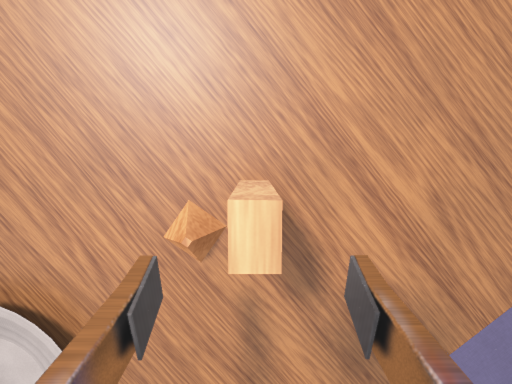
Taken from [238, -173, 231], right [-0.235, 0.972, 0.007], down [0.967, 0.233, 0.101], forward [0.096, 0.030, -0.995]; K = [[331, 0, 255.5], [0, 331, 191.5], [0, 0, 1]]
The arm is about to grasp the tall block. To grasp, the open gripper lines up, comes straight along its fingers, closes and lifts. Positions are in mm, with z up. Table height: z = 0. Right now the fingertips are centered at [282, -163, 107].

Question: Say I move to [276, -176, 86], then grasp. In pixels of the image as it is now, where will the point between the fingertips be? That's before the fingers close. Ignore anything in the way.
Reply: [229, 240]

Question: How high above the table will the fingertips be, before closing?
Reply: 86 mm

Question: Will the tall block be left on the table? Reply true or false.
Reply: false

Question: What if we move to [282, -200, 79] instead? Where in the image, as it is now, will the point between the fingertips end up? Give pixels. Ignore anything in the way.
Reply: [176, 237]

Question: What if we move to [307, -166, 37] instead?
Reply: [239, 273]
